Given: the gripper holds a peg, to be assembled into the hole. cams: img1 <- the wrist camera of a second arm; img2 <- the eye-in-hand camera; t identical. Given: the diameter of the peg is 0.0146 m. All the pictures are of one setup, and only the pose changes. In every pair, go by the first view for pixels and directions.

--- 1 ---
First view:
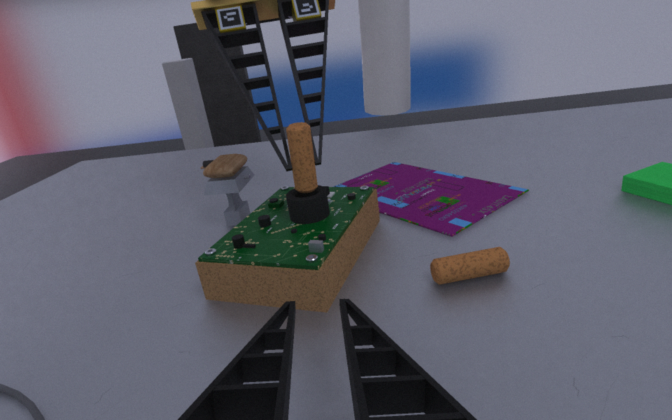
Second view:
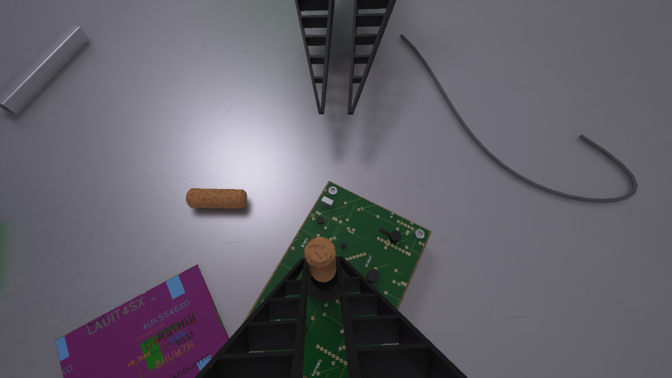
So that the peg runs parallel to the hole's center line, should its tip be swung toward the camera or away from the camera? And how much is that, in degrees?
1° toward

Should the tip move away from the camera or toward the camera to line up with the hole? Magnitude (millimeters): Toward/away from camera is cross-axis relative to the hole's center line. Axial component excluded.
3 mm away

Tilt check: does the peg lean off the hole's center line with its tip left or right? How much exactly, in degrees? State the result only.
2° left
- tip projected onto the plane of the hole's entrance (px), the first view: (307, 193)

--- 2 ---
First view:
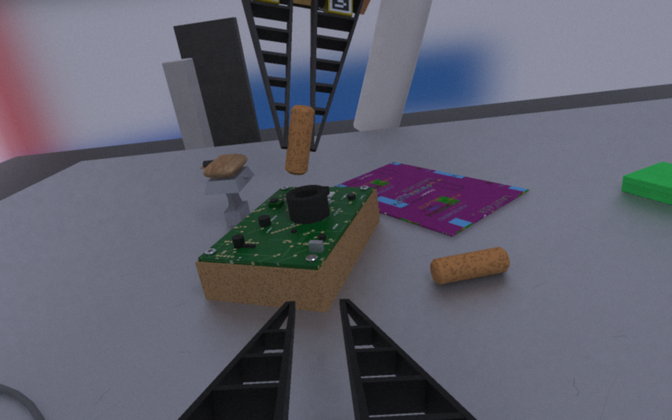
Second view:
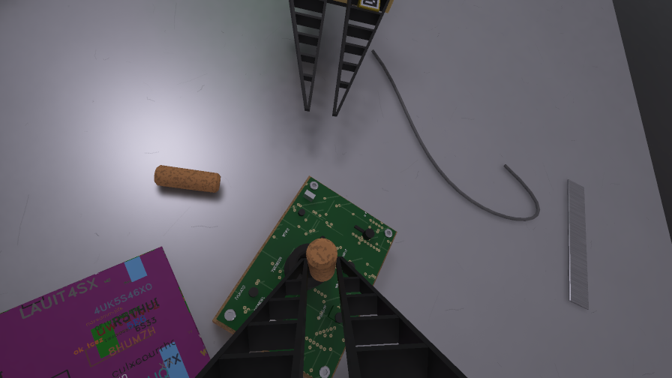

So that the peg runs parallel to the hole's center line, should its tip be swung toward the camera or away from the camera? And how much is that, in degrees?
1° away

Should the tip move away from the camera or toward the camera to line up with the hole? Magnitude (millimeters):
5 mm toward

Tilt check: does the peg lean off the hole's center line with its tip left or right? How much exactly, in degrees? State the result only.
16° left
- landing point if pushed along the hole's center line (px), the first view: (299, 190)
